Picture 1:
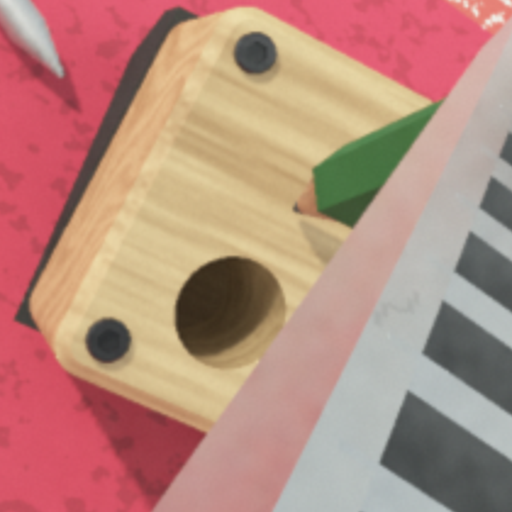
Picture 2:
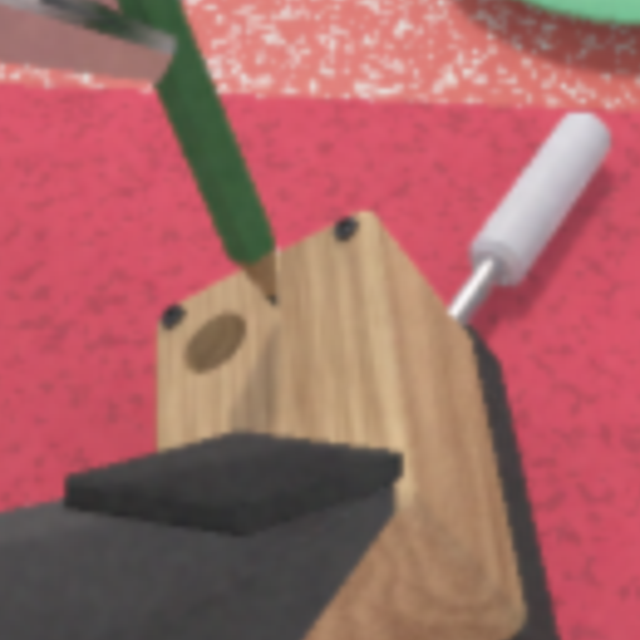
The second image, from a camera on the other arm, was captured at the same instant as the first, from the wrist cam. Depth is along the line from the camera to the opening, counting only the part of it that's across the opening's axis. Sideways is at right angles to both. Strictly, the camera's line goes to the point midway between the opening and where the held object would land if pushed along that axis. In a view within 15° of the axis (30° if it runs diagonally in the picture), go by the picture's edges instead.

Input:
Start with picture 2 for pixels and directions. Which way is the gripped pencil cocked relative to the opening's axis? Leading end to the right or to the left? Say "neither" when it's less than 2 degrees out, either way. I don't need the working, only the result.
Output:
Left
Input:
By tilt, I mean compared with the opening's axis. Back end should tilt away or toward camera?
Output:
away
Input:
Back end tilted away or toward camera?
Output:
toward
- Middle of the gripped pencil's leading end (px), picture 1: [296, 209]
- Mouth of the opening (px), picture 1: [230, 312]
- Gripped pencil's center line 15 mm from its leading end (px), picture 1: [346, 188]
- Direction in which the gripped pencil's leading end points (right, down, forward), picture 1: [-0.50, 0.25, 0.83]
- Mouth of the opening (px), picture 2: [214, 342]
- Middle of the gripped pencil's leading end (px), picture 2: [276, 305]
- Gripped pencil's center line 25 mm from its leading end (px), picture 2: [236, 209]
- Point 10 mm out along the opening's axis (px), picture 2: [184, 310]
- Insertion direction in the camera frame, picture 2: [0.49, 0.68, 0.55]
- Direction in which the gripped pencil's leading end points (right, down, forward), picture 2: [0.24, 0.75, 0.62]
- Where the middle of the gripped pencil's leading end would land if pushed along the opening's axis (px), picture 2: [282, 312]
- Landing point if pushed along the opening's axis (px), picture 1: [292, 207]
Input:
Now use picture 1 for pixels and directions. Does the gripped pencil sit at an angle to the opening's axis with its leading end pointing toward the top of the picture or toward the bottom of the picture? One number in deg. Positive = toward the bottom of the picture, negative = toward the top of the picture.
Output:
13
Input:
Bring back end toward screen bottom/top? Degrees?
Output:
Toward screen bottom, 13°
